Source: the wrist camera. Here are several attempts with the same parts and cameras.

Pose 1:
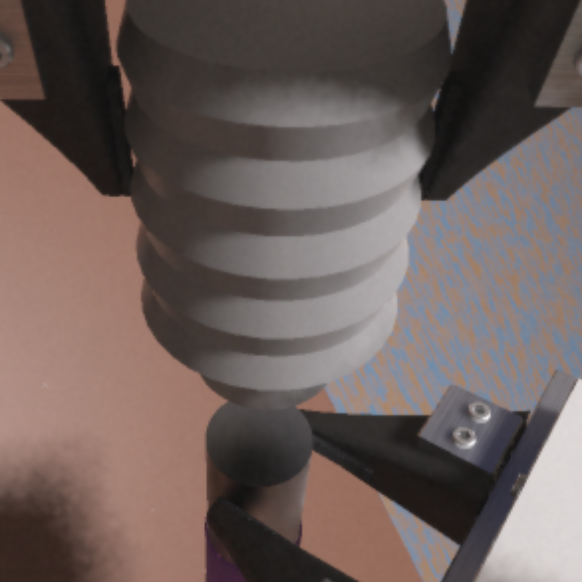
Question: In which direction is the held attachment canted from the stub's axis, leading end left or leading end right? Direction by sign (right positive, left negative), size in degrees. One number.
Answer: 0

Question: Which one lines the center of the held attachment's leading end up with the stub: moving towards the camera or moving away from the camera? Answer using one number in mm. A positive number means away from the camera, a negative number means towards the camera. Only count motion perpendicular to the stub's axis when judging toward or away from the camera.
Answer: -6.0
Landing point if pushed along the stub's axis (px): (261, 414)

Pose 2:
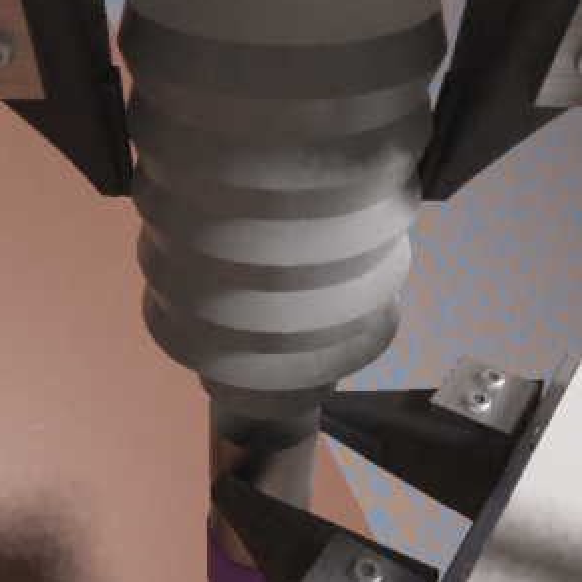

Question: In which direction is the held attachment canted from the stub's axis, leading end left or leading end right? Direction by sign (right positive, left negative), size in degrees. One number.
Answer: 1

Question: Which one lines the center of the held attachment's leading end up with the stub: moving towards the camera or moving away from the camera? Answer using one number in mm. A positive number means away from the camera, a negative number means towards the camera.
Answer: 0.1
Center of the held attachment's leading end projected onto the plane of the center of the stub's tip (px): (265, 407)

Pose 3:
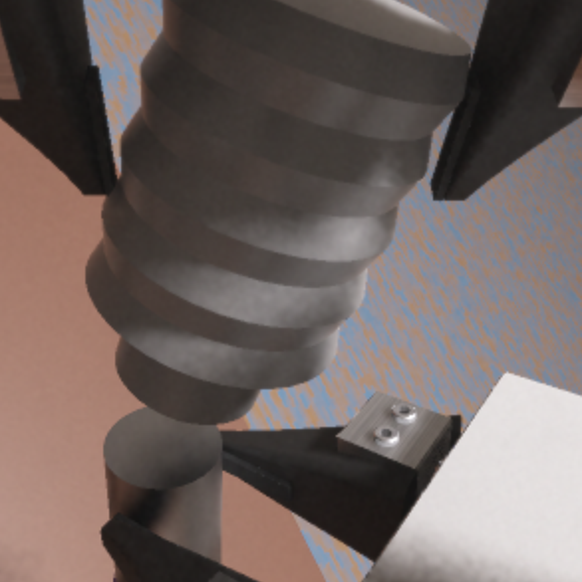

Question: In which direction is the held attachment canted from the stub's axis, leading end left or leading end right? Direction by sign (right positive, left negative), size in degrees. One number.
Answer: -17

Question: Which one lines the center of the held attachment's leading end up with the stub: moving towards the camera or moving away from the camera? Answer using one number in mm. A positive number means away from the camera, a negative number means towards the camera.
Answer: -4.3
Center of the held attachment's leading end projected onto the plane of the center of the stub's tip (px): (188, 427)

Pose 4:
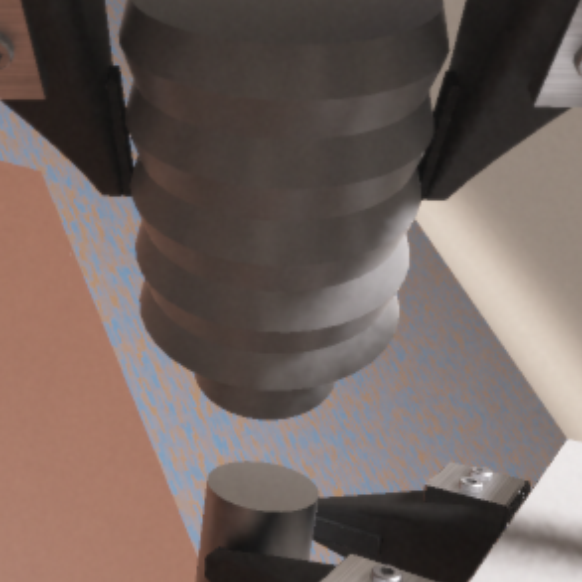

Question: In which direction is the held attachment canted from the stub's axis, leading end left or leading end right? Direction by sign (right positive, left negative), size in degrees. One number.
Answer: 3

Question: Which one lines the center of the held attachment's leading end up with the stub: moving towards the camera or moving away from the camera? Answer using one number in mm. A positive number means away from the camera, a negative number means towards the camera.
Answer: 3.7
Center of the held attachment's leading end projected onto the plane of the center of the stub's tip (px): (249, 490)

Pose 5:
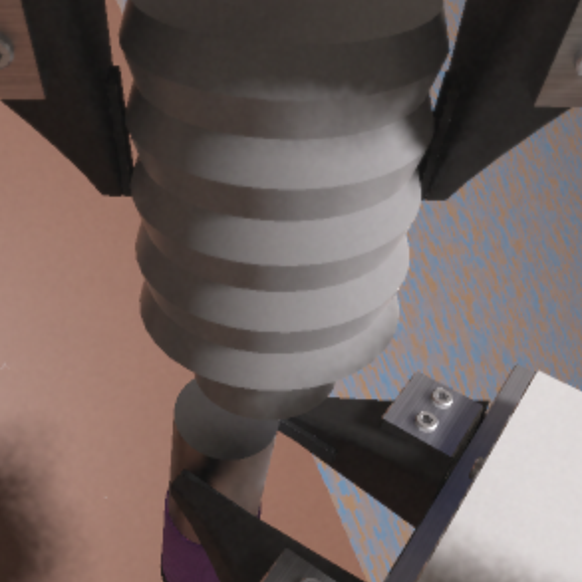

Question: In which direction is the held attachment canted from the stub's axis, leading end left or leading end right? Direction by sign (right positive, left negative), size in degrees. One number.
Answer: 6

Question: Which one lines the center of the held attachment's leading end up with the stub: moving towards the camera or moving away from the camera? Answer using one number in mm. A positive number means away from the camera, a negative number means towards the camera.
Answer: 1.8
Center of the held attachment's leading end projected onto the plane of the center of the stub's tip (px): (253, 425)

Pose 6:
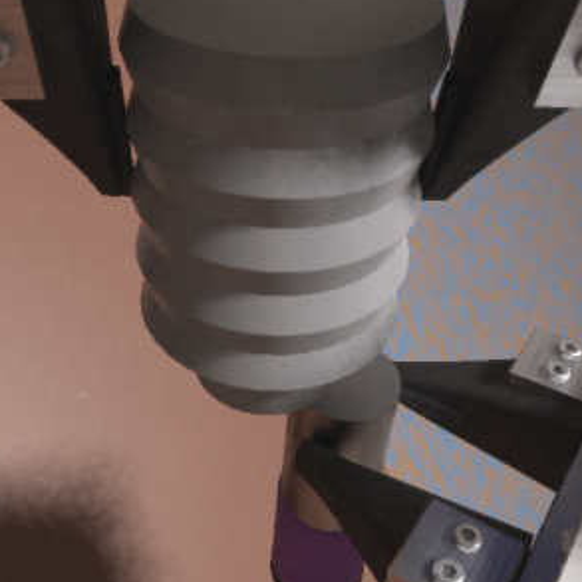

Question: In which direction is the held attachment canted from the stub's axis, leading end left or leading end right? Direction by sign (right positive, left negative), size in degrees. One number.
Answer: 0

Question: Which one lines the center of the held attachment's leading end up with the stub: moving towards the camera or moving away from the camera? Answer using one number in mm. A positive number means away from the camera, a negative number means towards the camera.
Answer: 6.5
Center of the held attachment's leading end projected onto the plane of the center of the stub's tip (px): (263, 390)
